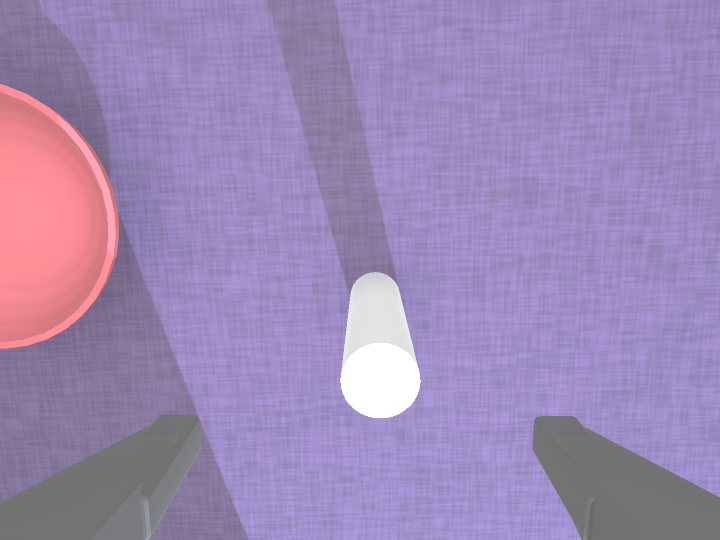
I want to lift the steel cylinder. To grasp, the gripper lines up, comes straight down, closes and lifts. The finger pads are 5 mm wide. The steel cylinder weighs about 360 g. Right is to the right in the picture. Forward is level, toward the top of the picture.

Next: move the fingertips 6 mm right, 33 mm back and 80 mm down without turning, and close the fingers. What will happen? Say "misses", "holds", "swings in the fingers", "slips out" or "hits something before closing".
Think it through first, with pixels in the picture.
Open fingertips: (285, 411) and (478, 412)
Their height above the table: 72 mm
Way in: clear.
Between the pads: nothing. They close 11 mm to the side of it.
Answer: misses

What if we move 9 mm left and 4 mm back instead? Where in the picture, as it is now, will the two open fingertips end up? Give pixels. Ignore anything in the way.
(161, 451) and (489, 452)

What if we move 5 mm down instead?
(207, 421) and (525, 422)

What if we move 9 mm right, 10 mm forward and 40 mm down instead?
(273, 331) and (526, 332)

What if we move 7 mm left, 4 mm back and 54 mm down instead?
(231, 360) and (459, 361)
